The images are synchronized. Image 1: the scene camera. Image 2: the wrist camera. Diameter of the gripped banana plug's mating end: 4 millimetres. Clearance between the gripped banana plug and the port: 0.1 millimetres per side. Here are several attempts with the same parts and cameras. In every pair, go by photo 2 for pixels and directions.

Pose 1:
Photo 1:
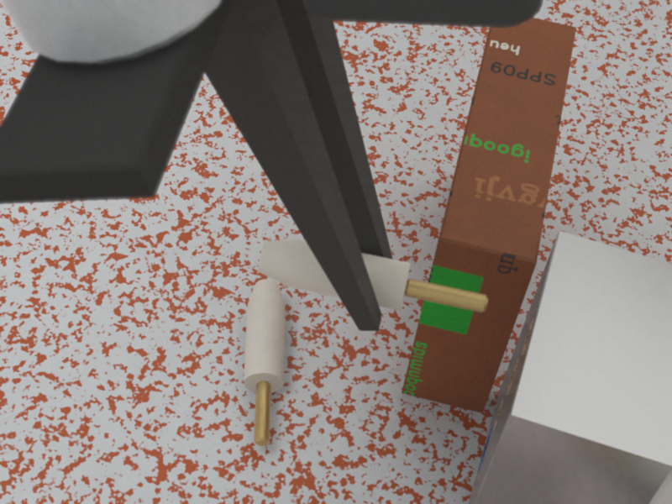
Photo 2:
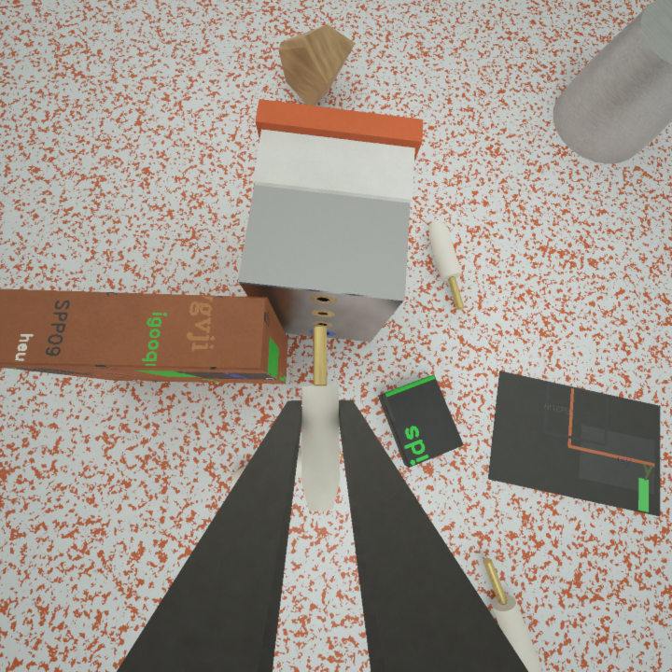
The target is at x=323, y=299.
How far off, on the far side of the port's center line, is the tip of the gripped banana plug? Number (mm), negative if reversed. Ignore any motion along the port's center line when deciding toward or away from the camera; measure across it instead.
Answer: -7.1

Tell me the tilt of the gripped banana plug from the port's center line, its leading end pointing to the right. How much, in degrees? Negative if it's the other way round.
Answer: -6.3
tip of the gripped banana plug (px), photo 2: x=319, y=326
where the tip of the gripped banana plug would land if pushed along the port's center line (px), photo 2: x=323, y=292
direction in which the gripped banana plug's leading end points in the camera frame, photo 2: [-0.02, -0.98, 0.20]

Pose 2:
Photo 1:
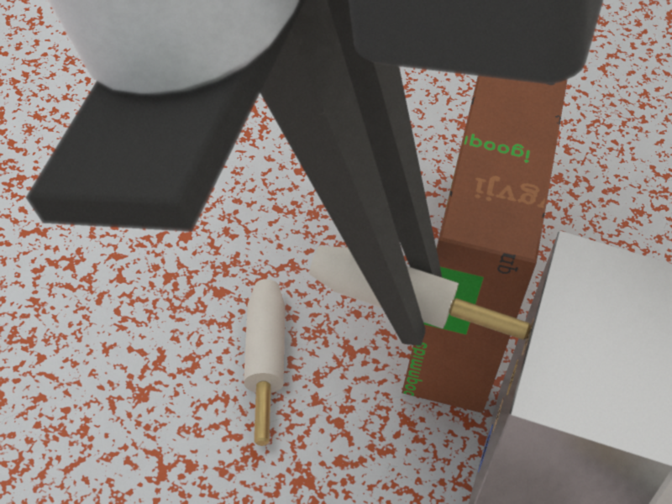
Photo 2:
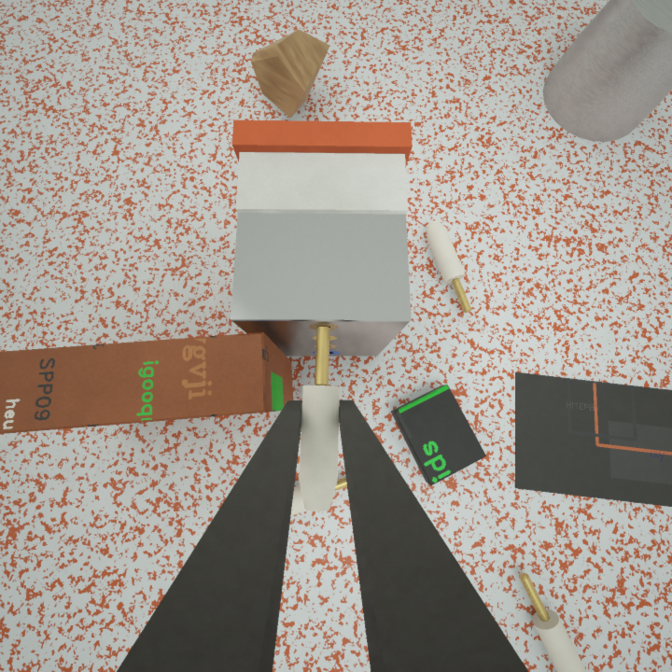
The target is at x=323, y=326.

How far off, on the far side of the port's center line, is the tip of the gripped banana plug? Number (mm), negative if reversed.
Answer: -1.8

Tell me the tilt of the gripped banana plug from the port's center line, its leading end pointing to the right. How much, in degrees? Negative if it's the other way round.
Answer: 1.5
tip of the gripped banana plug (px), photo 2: x=323, y=326
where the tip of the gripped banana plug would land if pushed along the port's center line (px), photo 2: x=323, y=325
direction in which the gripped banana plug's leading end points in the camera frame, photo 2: [0.02, -0.98, 0.21]

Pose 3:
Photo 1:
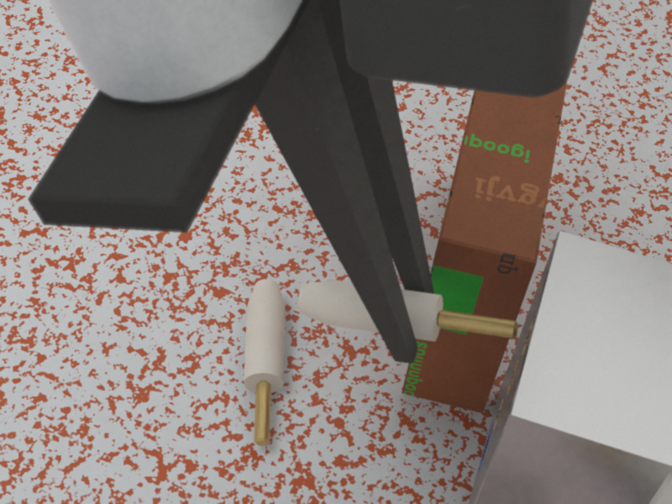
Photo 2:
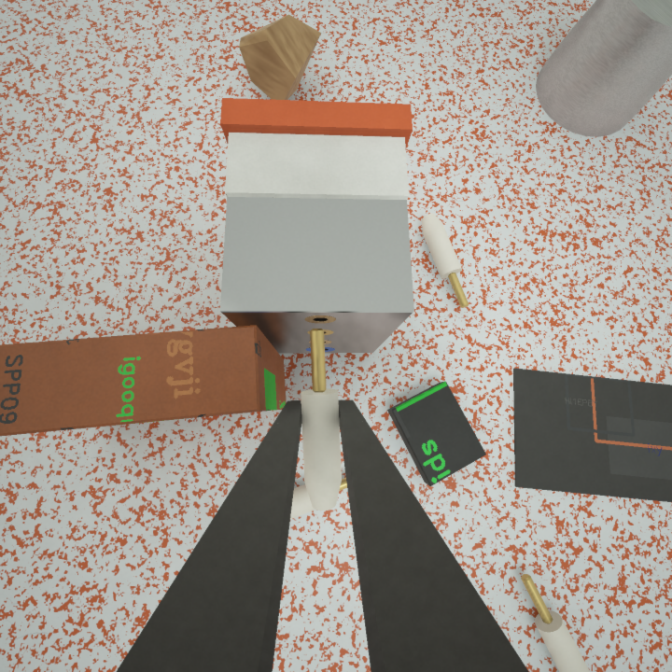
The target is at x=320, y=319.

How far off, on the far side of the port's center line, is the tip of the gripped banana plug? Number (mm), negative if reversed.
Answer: 0.1

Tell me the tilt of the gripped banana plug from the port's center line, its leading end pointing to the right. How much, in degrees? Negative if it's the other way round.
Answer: -2.2
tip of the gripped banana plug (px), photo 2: x=316, y=328
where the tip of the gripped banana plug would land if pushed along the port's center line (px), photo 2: x=316, y=319
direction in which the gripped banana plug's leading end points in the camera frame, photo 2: [-0.04, -1.00, 0.00]

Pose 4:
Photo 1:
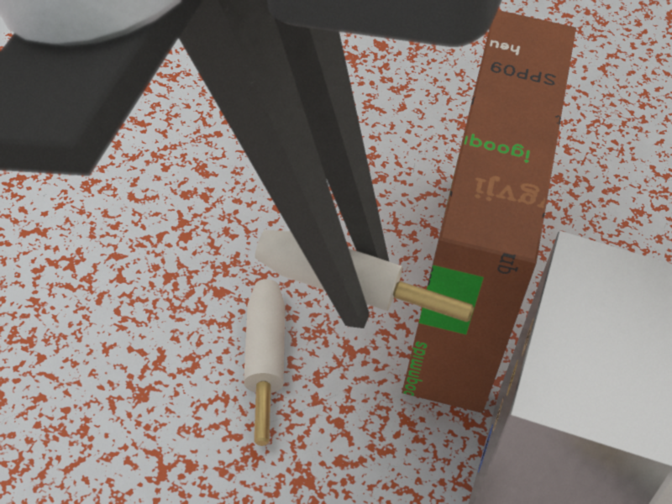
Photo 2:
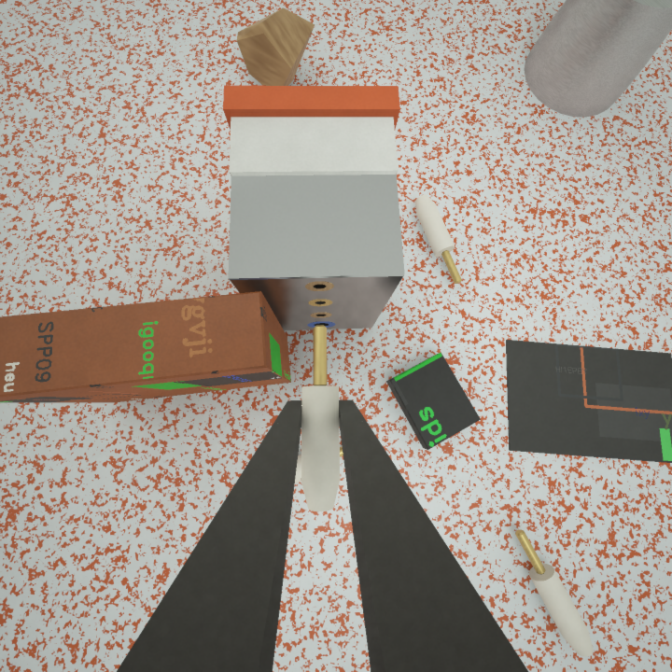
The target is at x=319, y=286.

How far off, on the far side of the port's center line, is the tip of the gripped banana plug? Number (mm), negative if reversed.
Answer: -1.7

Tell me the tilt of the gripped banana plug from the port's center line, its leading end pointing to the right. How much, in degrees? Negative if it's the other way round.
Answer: 1.3
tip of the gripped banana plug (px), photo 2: x=319, y=326
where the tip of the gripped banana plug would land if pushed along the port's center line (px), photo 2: x=318, y=284
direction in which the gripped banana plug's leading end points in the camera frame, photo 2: [-0.02, -0.98, 0.20]
